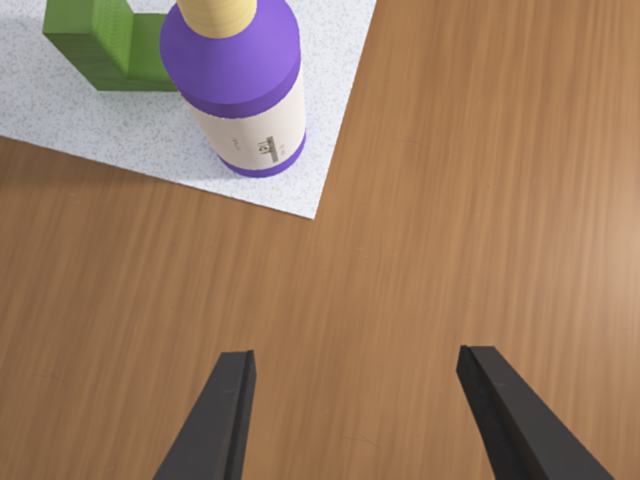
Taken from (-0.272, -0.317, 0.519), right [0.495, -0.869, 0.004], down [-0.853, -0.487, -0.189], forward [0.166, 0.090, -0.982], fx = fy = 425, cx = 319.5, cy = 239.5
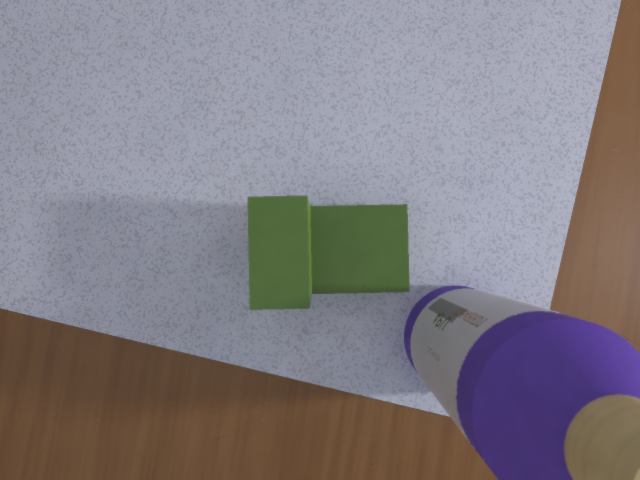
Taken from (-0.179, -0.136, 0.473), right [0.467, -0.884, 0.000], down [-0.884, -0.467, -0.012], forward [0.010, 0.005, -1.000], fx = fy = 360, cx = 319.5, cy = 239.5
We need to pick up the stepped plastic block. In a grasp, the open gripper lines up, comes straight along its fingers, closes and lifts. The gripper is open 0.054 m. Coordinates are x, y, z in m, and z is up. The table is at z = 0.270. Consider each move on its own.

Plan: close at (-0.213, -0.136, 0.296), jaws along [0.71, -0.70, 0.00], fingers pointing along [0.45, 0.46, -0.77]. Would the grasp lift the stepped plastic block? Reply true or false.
false

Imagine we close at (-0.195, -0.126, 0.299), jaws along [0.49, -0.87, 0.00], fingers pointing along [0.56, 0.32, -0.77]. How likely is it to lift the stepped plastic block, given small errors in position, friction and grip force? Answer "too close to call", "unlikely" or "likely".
likely

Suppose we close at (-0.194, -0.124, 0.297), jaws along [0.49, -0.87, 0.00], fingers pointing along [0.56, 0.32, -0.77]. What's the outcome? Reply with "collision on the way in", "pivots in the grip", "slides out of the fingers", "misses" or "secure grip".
secure grip

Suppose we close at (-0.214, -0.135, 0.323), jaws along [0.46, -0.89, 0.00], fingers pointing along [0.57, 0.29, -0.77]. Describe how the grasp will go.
The fingers miss it, and close on air.

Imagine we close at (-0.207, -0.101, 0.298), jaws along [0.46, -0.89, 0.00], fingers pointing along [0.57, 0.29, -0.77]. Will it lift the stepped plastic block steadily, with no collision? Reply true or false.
false

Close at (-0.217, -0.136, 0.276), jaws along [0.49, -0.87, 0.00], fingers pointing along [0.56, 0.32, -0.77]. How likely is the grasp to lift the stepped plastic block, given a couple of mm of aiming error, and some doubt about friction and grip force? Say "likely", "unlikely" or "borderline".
unlikely

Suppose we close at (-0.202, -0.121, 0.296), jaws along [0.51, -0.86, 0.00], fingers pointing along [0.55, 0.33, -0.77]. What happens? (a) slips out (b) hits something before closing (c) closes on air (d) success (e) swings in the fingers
d
